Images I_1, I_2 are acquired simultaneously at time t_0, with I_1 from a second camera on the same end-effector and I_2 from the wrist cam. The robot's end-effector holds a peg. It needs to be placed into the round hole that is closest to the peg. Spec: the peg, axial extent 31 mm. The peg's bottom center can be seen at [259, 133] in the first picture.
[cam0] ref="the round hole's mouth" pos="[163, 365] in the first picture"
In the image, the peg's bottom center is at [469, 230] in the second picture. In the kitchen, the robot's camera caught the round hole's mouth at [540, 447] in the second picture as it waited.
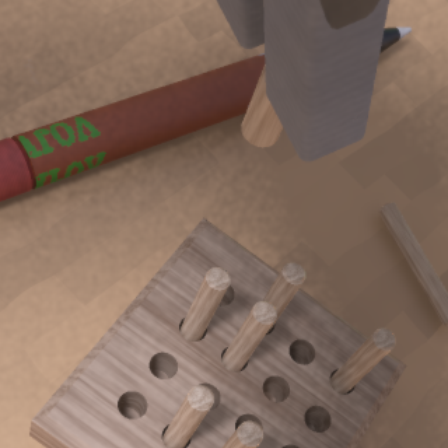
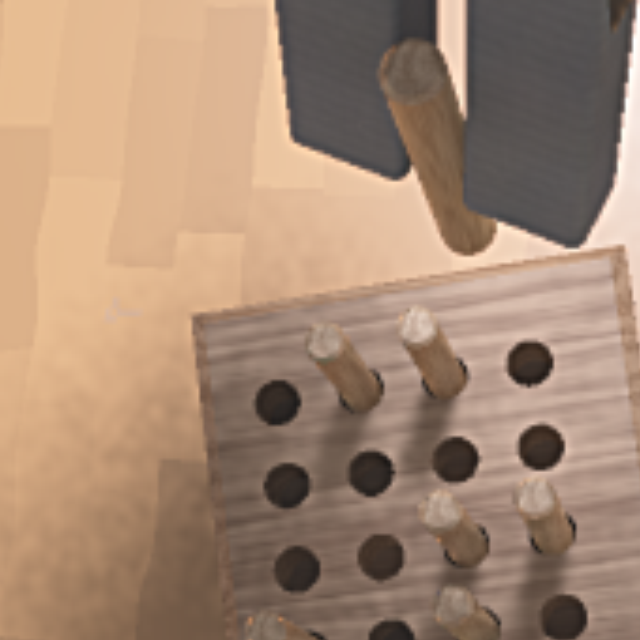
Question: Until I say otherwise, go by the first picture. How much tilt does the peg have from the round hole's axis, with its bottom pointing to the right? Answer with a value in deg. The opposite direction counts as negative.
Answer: 1

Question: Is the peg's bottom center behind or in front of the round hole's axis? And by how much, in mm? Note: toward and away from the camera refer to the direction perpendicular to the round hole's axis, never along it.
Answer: in front, 1.2 mm

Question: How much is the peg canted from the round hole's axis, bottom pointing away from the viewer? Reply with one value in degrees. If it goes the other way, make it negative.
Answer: 1

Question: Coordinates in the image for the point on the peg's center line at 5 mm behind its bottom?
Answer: [270, 105]

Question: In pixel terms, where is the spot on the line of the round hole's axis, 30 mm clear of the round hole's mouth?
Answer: [196, 296]

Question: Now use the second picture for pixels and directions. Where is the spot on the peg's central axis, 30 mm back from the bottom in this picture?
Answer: [413, 72]

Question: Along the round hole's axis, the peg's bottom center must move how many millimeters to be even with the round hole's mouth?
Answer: 73.4 mm

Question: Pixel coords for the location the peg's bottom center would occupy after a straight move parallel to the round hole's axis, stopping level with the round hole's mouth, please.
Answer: [549, 433]

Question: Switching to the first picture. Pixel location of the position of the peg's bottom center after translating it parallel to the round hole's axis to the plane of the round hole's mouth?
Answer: [153, 367]
